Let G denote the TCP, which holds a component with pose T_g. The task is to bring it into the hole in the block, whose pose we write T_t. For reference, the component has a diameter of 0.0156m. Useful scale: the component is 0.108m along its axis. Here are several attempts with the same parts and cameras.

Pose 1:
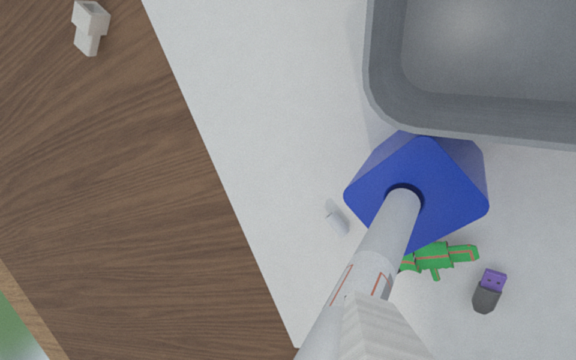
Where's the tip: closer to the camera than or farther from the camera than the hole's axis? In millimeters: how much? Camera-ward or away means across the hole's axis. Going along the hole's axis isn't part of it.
Farther, 0.2 mm

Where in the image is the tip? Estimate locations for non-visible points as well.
(403, 202)

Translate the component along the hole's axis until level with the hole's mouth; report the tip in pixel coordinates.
(403, 201)

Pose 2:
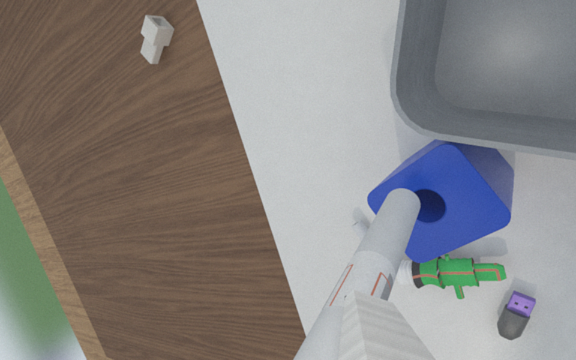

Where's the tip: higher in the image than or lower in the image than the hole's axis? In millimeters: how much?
Higher, 4.7 mm

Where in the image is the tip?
(403, 202)

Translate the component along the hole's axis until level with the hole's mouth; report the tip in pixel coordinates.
(409, 194)

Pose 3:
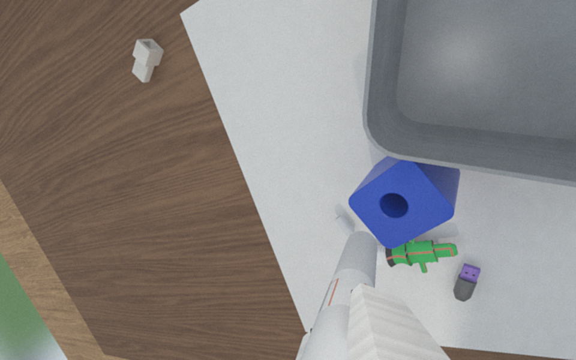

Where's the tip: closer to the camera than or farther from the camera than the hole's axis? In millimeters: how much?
Closer, 0.9 mm

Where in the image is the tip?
(361, 245)

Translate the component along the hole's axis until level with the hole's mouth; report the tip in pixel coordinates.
(386, 201)

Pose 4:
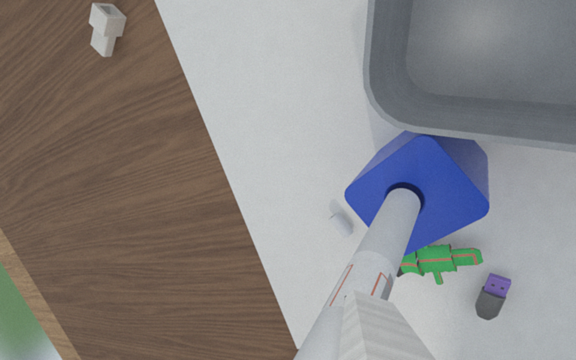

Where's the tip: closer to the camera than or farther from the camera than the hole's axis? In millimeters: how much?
0.0 mm

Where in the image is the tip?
(403, 202)

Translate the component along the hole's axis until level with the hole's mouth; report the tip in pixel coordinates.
(404, 200)
